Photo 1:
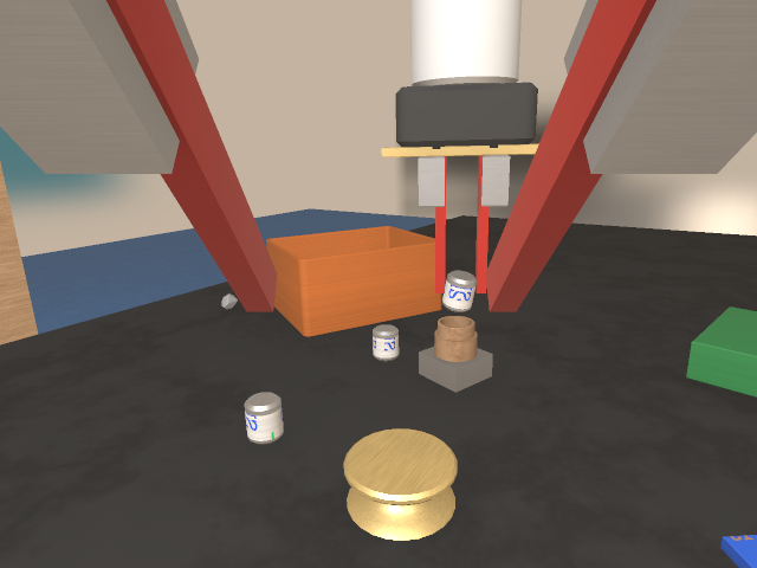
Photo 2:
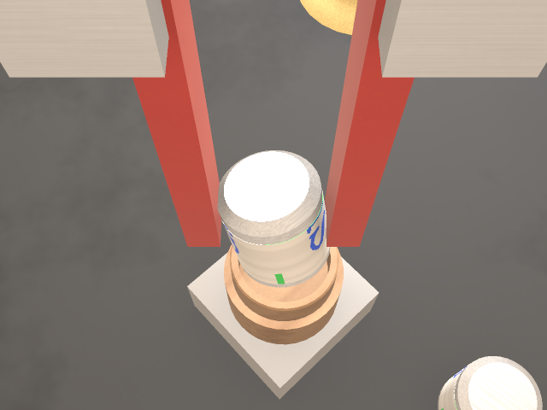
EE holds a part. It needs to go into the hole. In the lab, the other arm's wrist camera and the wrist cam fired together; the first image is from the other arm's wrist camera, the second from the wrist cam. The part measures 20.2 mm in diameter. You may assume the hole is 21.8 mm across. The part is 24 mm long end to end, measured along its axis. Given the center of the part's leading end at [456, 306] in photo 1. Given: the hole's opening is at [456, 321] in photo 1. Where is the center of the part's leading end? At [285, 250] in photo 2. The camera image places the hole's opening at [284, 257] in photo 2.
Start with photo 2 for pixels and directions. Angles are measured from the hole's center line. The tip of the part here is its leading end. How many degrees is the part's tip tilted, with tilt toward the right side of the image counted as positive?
10°
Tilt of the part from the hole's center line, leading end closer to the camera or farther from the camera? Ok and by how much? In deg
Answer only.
Closer, 8°
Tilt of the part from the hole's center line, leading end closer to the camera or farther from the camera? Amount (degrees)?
Closer, 8°
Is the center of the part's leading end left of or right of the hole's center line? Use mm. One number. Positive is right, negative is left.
0.1
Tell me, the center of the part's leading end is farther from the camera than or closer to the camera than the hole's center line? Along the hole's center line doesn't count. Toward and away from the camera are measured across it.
Closer
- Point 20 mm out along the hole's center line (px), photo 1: [456, 294]
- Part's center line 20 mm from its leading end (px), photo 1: [461, 280]
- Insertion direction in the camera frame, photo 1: [0.02, 0.96, 0.26]
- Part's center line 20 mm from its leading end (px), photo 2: [269, 197]
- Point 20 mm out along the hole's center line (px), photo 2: [285, 221]
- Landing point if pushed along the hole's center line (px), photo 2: [284, 266]
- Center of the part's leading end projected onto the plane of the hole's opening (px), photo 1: [455, 320]
